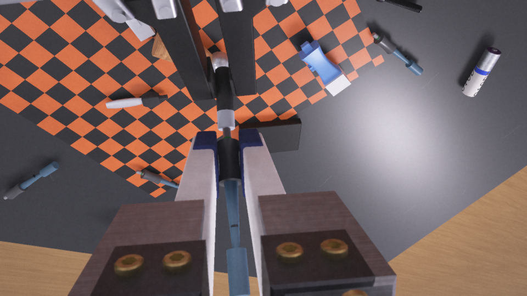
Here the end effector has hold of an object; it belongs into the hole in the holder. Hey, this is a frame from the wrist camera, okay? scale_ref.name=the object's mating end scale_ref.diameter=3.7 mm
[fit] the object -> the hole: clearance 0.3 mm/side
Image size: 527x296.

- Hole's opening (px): x=226, y=129
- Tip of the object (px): x=226, y=129
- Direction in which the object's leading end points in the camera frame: [-0.11, -0.90, 0.43]
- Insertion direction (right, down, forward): [-0.07, -0.98, 0.19]
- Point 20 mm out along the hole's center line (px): x=228, y=171

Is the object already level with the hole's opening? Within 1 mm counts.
Yes
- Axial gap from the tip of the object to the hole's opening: 0.5 mm
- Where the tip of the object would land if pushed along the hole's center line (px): x=226, y=127
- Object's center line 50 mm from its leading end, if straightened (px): x=232, y=240

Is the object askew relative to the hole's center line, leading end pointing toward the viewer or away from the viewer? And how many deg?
Away, 15 degrees

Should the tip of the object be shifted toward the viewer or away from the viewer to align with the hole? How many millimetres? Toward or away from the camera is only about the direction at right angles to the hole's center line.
Away, 2.7 mm

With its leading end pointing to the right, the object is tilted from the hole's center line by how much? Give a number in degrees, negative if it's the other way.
-1

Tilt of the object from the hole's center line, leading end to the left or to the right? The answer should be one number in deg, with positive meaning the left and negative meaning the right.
1
